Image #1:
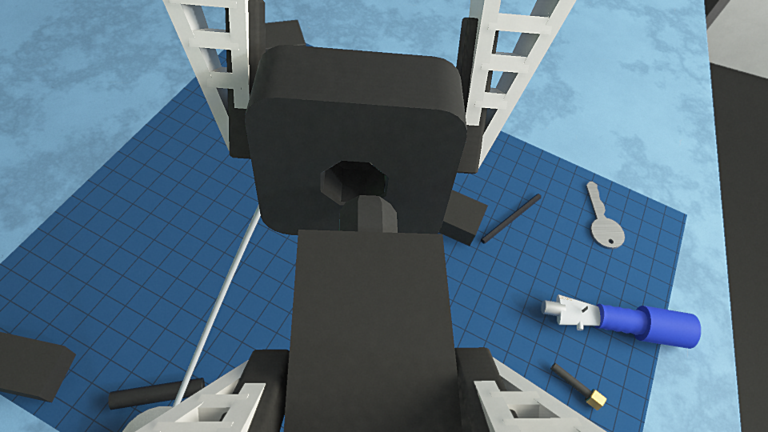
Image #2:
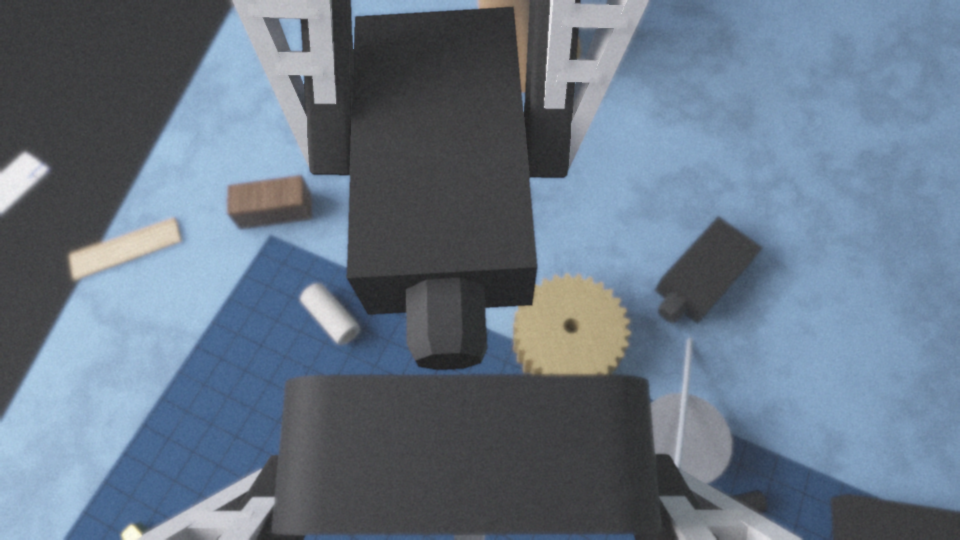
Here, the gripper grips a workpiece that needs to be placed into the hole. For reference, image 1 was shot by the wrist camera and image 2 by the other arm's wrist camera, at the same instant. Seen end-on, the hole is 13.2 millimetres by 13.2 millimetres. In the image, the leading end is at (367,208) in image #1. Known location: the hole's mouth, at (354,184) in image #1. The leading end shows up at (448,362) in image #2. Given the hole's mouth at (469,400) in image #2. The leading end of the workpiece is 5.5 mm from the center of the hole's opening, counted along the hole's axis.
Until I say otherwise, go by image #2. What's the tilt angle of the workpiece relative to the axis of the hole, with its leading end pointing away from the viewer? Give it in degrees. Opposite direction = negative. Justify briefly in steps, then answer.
Leading end at (448,362)
50 mm back along its center line: (439,81)
If it were straight, that would be at (452,66)
The difference has a component of 13.8 px away from the viewer
At about 3.53 px/mm, that's 13.8 / 3.53 = 3.9 mm
Its rear end leans asin(3.9 / 50) = 4° that way, so its leading end points toward the viewer
So: -4
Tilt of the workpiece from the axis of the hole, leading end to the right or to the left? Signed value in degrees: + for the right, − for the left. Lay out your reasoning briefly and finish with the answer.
Leading end at (448,362)
50 mm back along its center line: (439,81)
If it were straight, that would be at (452,66)
The difference has a component of 13.2 px to the left
At about 5.86 px/mm, that's 13.2 / 5.86 = 2.3 mm
Its rear end leans asin(2.3 / 50) = 3° that way, so its leading end points to the right
So: 3
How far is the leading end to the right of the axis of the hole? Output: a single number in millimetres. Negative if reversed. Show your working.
Leading end at (448,362), hole at (469,400)
Gap along the axis ≈ 5.5 mm
Pushed straight in, it lands at (448,401)
Its miss has a component of 21.5 px to the left
Scale that way ≈ 7.13 px/mm
Offset = 21.5 / 7.13 = 3.0 mm
So: -3.0
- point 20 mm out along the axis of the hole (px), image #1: (349,264)
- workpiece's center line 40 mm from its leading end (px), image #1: (370,407)
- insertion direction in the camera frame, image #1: [0.01, -0.79, 0.61]
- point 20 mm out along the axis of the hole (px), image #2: (470,264)
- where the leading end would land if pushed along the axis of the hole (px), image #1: (368,188)
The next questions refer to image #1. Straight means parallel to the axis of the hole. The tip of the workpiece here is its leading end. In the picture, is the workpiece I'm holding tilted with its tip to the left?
Yes
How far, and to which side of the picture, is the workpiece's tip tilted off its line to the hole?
3° to the left
